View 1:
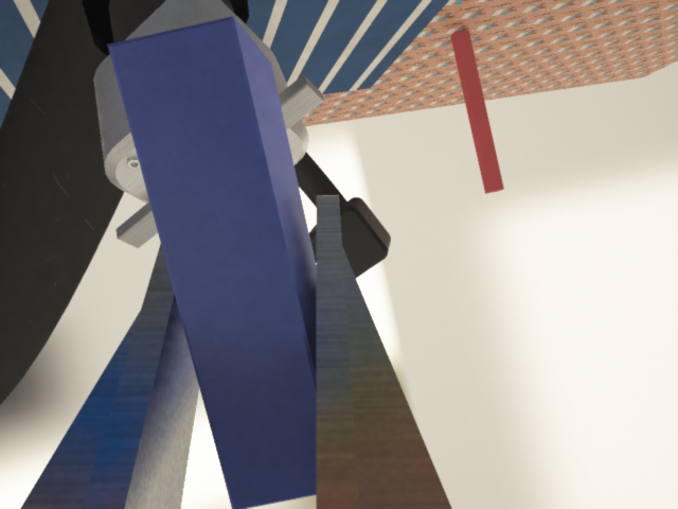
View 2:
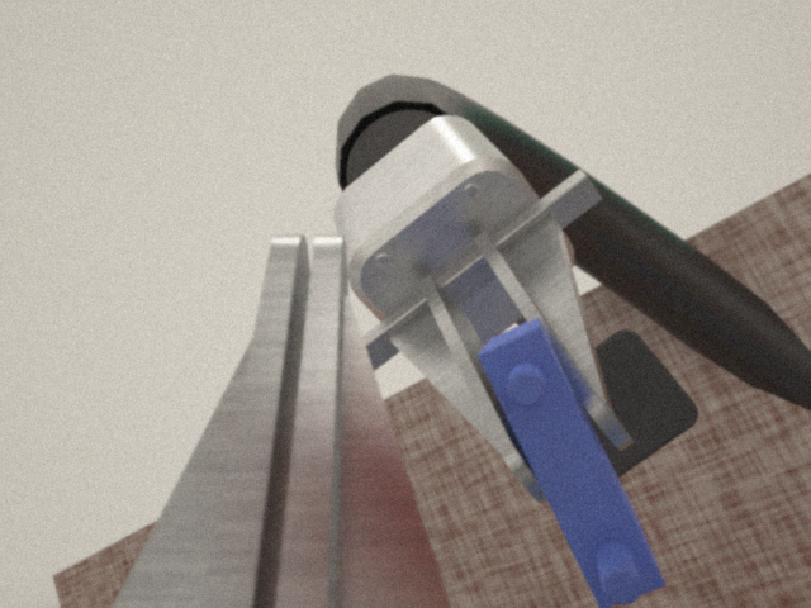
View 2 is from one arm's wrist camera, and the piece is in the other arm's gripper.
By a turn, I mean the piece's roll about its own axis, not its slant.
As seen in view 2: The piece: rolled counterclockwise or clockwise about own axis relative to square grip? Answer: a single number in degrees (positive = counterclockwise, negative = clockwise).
-11
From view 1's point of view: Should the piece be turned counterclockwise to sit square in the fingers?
No
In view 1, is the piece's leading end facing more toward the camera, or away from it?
Away
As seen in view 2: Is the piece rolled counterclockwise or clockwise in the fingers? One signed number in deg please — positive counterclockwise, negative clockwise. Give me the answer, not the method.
-11
